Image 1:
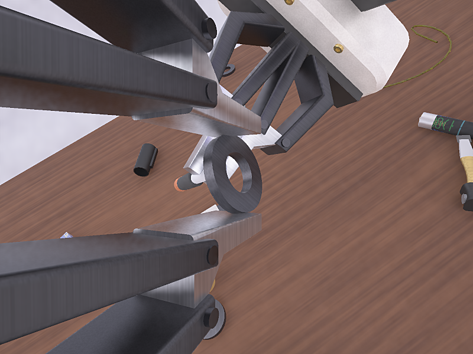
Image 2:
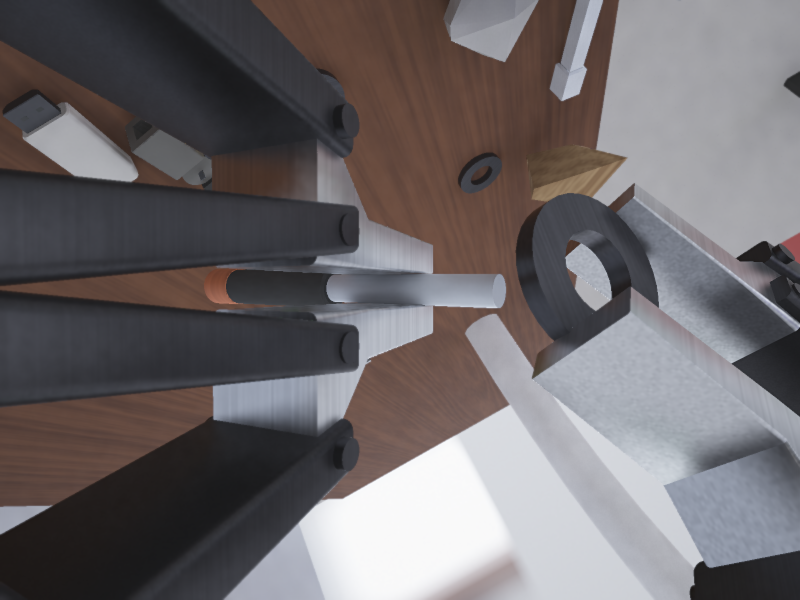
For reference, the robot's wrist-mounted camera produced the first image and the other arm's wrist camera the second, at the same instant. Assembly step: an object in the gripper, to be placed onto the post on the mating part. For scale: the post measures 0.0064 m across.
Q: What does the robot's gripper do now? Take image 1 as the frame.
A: Tilt the object's tail end 33 degrees to the near side, pivoting on its leading end. Move the object 4.2 mm toward the top of the picture. Then push it straight on.
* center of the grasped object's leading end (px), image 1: [230, 175]
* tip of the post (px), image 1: [220, 167]
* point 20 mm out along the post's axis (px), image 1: [237, 160]
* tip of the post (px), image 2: [499, 291]
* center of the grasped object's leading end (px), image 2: [580, 280]
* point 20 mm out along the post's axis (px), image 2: [614, 293]
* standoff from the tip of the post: 13.6 mm
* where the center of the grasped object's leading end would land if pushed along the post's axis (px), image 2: [507, 279]
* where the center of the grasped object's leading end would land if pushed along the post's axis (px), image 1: [219, 178]

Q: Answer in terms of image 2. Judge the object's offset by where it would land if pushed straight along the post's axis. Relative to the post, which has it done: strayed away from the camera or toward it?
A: away
